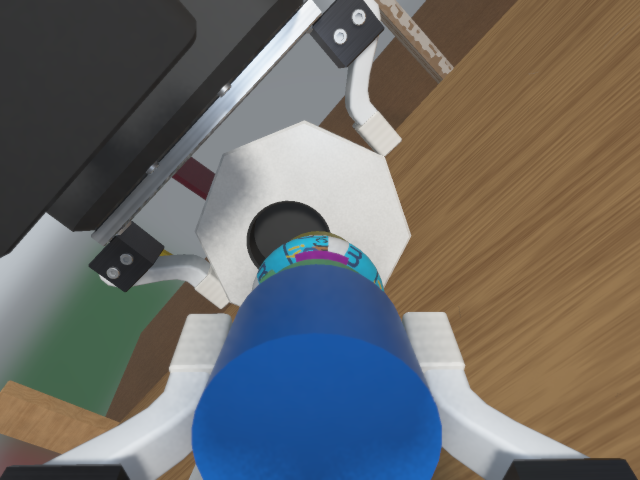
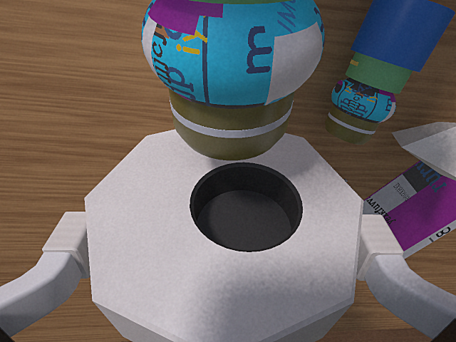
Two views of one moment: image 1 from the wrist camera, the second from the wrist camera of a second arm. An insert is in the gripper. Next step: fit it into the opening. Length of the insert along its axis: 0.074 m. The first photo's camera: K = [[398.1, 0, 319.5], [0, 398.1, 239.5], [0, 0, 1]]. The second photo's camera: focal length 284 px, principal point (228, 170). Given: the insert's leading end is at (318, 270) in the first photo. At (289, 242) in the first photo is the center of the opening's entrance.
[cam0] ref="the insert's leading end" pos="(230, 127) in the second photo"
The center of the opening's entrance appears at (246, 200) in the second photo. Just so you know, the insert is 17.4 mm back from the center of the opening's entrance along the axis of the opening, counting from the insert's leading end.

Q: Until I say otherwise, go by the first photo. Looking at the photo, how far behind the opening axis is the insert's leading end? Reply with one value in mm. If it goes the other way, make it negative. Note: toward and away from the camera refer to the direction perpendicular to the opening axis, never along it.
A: 3.0
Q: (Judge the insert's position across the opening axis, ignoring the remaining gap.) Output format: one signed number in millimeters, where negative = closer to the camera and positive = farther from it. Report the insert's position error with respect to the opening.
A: 3.0
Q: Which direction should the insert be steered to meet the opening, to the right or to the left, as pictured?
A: It should be steered to the left.
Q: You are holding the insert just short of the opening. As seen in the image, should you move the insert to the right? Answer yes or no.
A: No
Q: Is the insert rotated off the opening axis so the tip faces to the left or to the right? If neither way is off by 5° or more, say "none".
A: none
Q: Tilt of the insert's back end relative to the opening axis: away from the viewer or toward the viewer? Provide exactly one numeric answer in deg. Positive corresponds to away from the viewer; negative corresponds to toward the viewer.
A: 0
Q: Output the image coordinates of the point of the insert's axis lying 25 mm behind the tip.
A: (317, 304)
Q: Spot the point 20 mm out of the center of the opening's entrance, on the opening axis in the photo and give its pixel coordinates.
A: (284, 261)
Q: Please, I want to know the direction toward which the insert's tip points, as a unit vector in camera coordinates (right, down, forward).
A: [0.00, -0.28, 0.96]
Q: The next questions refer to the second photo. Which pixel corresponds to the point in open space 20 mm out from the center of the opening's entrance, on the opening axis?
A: (251, 146)
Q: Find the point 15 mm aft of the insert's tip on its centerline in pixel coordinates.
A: (231, 73)
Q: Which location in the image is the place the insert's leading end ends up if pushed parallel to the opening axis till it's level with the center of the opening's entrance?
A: (229, 173)
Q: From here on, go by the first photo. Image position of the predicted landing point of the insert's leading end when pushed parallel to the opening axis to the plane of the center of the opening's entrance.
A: (318, 254)
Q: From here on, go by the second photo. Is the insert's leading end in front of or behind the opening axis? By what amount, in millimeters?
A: 10.2 mm behind
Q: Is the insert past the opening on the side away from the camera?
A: Yes
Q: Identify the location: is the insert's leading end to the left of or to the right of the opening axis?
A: Left
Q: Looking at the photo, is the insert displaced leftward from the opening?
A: Yes
